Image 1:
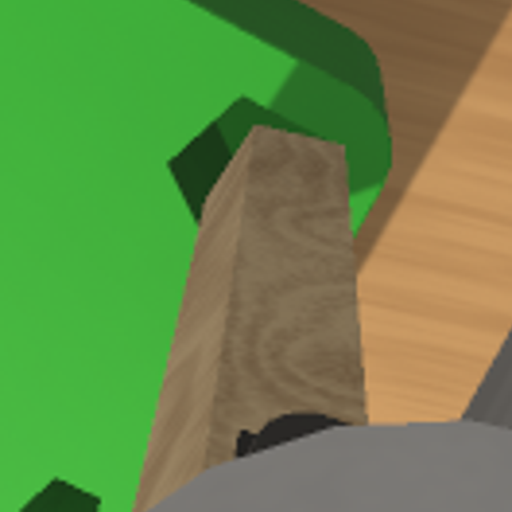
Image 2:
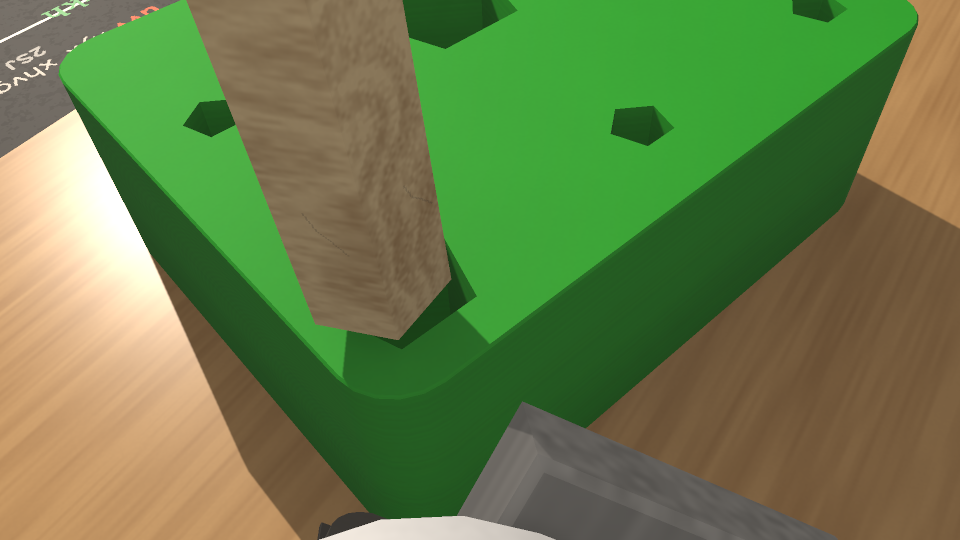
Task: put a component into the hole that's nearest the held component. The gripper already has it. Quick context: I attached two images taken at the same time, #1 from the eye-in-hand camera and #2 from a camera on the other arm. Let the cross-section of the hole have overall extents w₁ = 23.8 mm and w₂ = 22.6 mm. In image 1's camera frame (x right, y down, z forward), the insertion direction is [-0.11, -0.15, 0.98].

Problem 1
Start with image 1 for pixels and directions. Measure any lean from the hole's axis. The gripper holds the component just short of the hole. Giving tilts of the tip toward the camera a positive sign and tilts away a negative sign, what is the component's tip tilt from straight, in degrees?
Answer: +2°

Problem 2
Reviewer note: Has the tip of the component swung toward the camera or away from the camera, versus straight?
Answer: The tip has swung 2° toward the camera.

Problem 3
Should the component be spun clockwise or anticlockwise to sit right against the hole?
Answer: clockwise

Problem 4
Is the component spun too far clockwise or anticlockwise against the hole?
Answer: anticlockwise

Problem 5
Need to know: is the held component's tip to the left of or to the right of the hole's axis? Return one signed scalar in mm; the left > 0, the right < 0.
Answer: -4.7

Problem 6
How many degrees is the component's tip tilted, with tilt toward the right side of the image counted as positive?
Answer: -2°
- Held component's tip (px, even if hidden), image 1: [284, 191]
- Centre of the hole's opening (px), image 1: [253, 179]
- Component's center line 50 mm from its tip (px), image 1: [275, 343]
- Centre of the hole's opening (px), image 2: [399, 284]
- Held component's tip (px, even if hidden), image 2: [379, 289]
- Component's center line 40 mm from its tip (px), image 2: [316, 67]
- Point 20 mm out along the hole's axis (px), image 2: [382, 192]
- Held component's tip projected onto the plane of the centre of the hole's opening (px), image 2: [382, 305]
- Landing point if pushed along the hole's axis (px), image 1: [285, 183]
